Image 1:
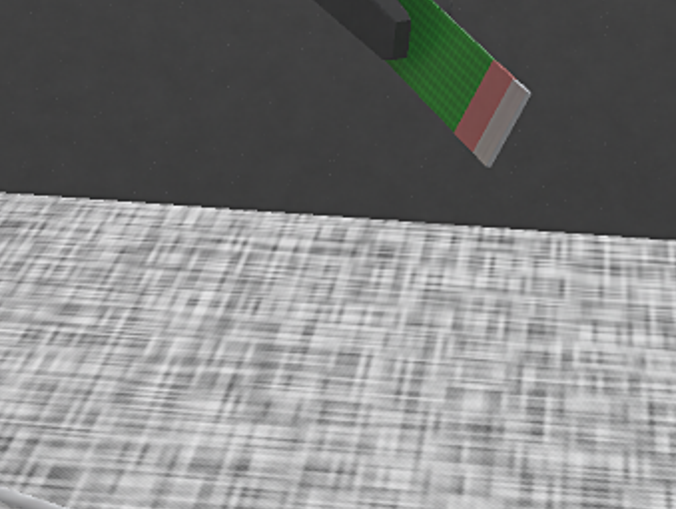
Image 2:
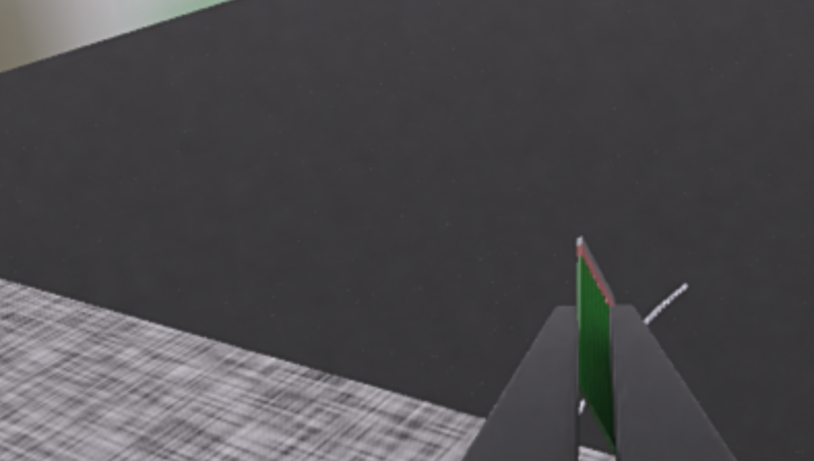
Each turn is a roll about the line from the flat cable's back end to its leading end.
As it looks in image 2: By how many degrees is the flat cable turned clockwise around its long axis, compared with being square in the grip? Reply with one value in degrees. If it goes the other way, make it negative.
-26
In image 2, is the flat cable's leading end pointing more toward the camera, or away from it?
away
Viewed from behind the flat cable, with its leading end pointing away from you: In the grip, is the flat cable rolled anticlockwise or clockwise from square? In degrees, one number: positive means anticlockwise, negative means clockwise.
26
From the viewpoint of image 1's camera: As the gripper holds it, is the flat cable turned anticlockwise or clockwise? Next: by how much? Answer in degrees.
26 degrees clockwise
